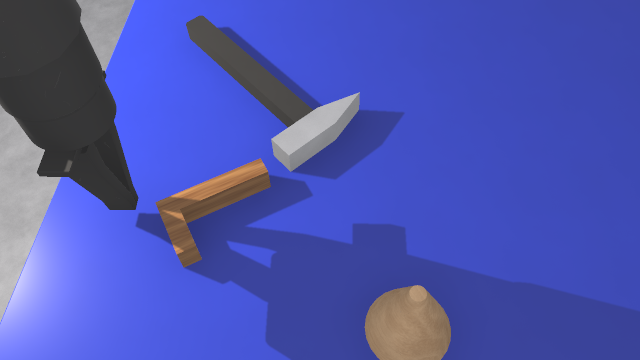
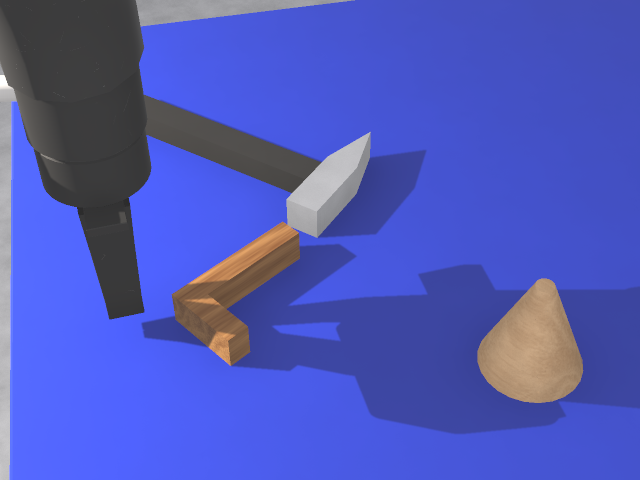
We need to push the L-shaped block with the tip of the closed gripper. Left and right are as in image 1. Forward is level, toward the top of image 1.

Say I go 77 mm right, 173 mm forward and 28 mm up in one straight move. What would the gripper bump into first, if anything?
Nothing
